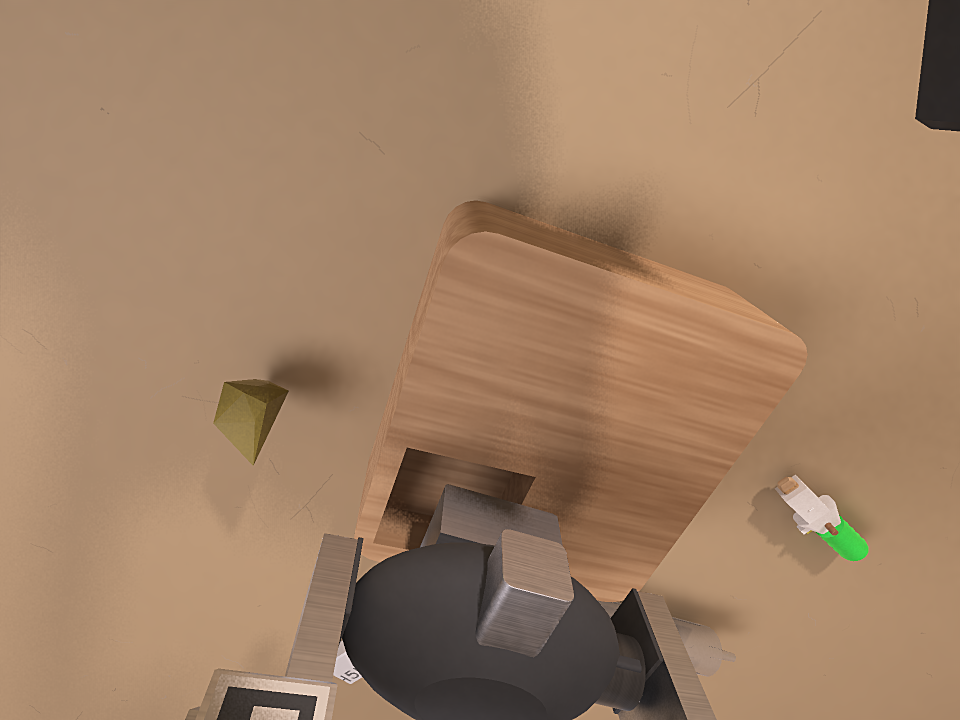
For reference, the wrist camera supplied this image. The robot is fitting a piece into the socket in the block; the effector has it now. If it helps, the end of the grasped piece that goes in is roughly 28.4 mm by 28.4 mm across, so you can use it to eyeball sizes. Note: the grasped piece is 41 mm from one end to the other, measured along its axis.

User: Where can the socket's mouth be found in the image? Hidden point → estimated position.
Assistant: (452, 511)

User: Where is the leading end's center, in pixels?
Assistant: (482, 538)

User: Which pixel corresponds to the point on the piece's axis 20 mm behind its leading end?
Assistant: (482, 607)

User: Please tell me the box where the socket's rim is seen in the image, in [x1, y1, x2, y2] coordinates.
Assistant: [372, 447, 535, 564]

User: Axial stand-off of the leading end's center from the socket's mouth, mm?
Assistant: 3.2 mm

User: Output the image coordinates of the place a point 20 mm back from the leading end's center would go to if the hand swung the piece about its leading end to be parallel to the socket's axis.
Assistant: (489, 610)

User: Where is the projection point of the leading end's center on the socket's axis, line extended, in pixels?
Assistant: (452, 520)

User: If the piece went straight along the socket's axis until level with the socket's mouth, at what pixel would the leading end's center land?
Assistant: (481, 528)

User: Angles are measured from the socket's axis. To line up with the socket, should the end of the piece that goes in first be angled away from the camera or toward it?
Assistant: toward

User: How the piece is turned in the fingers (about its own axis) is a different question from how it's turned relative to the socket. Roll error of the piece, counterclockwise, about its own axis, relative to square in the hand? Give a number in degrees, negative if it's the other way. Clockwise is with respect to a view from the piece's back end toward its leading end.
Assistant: -0.1

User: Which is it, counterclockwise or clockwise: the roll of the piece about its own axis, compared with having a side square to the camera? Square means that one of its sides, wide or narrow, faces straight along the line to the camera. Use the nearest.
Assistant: Clockwise

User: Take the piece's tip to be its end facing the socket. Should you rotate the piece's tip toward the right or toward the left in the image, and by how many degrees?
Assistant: Toward the left, 4.4°

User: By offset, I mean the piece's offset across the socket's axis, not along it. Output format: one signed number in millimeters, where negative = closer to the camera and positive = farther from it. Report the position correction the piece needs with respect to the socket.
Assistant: -6.8

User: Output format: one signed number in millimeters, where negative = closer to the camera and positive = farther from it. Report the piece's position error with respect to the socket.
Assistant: 6.8
